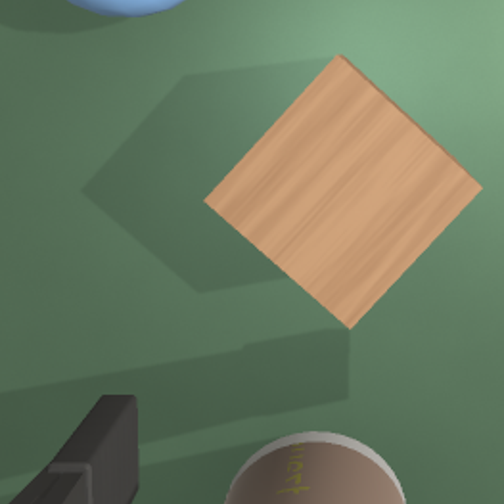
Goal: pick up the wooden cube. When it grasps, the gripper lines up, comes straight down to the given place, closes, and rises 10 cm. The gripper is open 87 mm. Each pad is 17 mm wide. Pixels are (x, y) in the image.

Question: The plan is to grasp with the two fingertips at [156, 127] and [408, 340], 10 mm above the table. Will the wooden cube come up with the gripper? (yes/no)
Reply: yes
